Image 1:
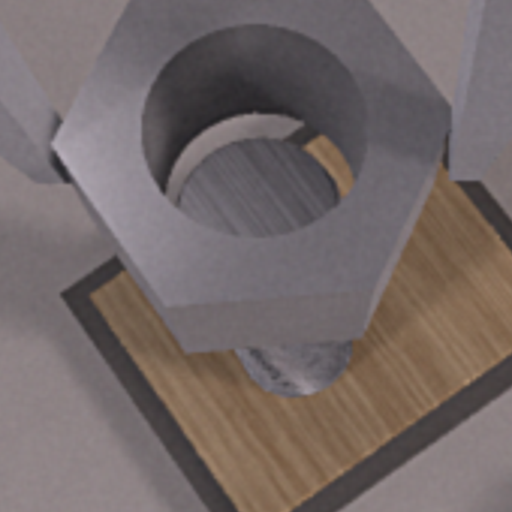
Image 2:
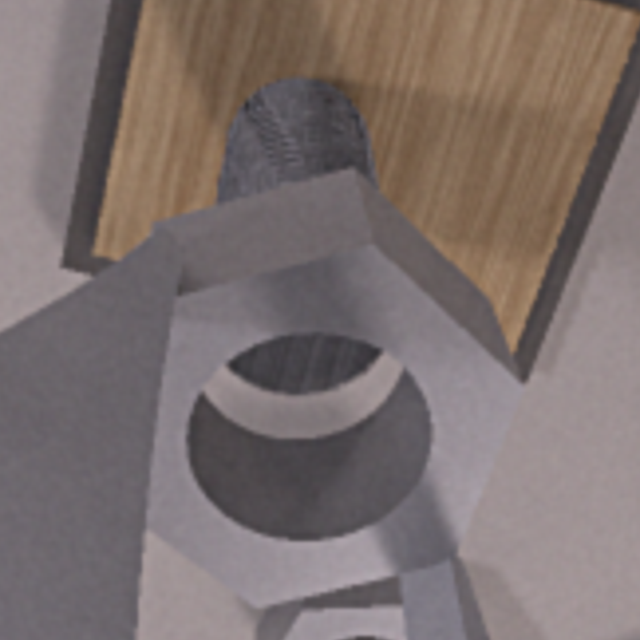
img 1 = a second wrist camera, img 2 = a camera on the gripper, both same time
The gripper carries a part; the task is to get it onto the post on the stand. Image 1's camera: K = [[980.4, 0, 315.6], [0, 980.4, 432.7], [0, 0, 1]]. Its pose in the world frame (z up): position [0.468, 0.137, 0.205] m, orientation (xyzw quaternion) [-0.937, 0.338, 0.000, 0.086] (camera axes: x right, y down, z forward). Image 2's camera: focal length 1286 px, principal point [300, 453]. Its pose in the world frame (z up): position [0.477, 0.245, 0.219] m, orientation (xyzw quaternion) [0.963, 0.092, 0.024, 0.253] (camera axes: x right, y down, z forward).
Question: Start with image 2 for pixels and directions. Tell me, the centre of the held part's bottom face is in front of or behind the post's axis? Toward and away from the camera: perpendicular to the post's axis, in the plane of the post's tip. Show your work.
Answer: Image 2: leading end at [299, 347], post at [298, 312]
Image 1: leading end at [261, 203], post at [256, 214]
Let g be the gap along the axis, d the offset away from image 2's camera, and s the offset to the right in image 2
s ≈ 0.1 mm
In image 2 it looks 4.0 mm out along the axis: 0.39 g + 0.92 d = 4.0
In image 1 it looks 1.2 mm out along the axis: 0.39 g - 0.77 d + 0.51 s = 1.2
Solving: g = 6.3 mm, d = 1.7 mm
=> behind
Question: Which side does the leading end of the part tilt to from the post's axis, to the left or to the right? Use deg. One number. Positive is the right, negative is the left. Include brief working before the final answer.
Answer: Leading end at [299, 347]
20 mm back along its center line: [309, 440]
If it were straight, that would be at [299, 430]
The difference has a component of 10.7 px to the right
At about 9.89 px/mm, that's 10.7 / 9.89 = 1.1 mm
Its tail end leans asin(1.1 / 20) = 3° that way, so its leading end points to the left
=> -3
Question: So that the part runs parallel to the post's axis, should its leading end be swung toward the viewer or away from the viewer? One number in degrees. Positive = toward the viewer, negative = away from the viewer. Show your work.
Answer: If it were straight, the part would be seen about 25° from end-on
It's seen about 28° from end-on
Its tail end leans 28 - 25 = 3° away from the viewer, so its leading end points toward the viewer
=> -3
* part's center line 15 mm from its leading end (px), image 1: [257, 151]
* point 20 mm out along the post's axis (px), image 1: [236, 149]
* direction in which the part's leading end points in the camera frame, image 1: [-0.02, 0.16, 0.99]
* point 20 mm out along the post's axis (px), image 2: [297, 388]
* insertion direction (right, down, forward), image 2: [0.00, -0.49, 0.87]
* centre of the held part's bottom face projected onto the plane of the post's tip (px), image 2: [299, 325]
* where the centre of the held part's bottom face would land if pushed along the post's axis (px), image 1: [266, 221]
